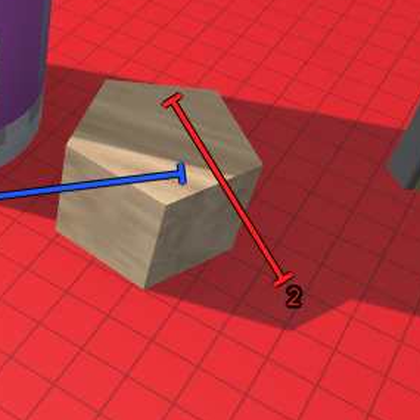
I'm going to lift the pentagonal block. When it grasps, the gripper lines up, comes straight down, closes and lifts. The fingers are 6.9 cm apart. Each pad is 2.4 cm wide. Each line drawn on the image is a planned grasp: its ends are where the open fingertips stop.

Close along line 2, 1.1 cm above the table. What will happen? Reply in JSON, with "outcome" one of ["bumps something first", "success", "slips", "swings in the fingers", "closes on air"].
{"outcome": "success"}
